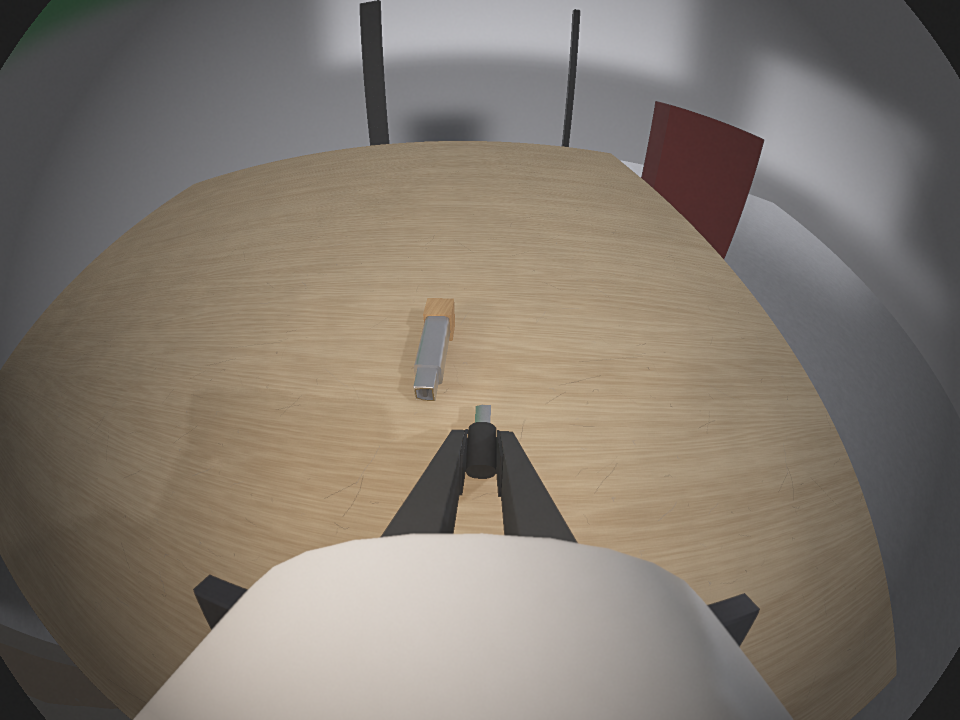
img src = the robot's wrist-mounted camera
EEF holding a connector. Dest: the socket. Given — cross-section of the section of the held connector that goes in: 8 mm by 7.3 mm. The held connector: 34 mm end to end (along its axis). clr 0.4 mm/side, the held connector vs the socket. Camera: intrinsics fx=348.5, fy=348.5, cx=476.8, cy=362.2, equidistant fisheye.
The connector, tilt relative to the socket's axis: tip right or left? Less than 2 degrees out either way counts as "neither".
neither
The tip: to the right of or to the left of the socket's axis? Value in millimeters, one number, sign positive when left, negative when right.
-29.6
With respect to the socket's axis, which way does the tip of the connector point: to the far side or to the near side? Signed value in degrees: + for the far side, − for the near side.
2
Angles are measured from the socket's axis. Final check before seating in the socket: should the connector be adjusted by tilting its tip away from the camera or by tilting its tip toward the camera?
It should be adjusted by tilting its tip 2° toward the camera.
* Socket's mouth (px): [424, 394]
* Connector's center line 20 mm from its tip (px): [481, 444]
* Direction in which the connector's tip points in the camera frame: [0.04, -0.70, 0.72]
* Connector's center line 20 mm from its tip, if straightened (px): [481, 444]
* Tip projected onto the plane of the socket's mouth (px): [483, 400]
